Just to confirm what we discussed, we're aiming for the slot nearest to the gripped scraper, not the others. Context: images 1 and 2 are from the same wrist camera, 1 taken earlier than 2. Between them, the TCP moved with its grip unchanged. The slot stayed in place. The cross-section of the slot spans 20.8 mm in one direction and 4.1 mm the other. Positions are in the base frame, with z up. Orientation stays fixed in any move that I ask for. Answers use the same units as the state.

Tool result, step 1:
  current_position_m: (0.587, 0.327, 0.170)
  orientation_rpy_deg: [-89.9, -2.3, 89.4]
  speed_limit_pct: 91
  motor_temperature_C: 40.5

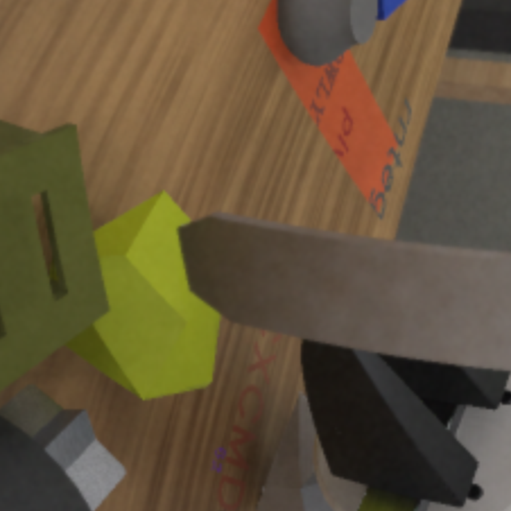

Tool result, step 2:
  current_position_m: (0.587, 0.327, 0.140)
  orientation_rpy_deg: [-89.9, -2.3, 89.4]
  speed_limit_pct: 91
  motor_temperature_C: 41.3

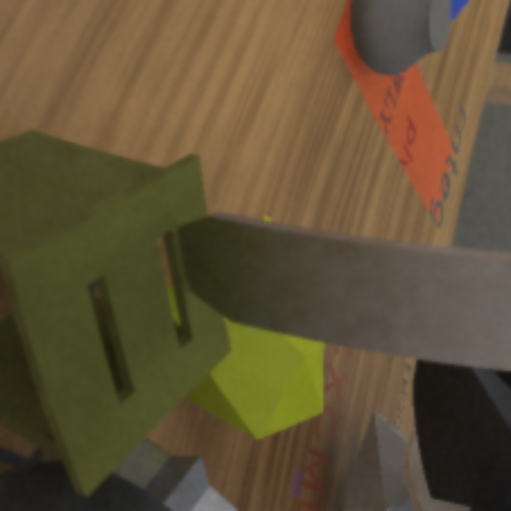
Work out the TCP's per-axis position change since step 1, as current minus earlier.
(0.000, 0.000, -0.030)
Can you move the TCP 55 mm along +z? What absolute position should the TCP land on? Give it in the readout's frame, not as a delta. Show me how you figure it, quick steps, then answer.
Now at (0.587, 0.327, 0.140)
Move by (0.000, 0.000, 0.055)
x: 0.587 + 0.000 = 0.587
y: 0.327 + 0.000 = 0.327
z: 0.140 + 0.055 = 0.195
Final answer: (0.587, 0.327, 0.195)
